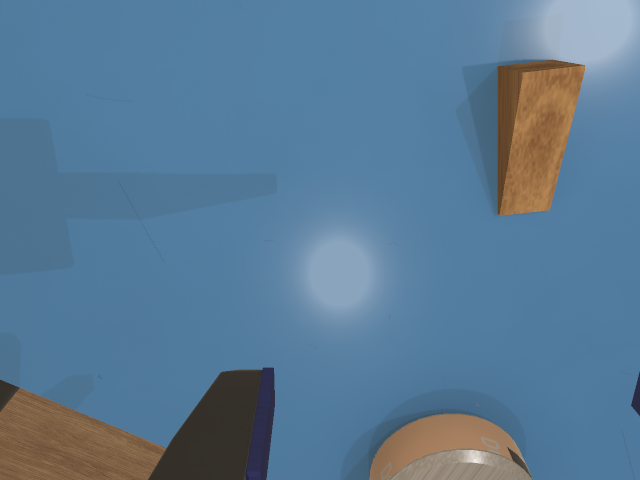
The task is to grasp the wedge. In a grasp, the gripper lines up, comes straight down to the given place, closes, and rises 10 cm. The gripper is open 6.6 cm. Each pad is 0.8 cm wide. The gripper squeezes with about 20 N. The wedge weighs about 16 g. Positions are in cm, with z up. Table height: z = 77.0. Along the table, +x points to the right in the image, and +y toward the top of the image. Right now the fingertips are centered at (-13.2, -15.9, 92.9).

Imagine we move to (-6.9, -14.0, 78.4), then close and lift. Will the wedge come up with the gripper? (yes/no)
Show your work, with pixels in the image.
Open fingertips: (452, 132) and (612, 133)
Their height above the table: 1.4 cm
Way in: clear.
The fingers overlap it by 0.8 cm from their tips.
Width at the pads: 2.3 cm
Once gripped, the pads press on it about 5° from head-on.
Weight: about 16 g
Center of mass: (532, 124), 0.3 cm horizontally from the middle of where it's gripped
The pads can hold that.
Answer: yes
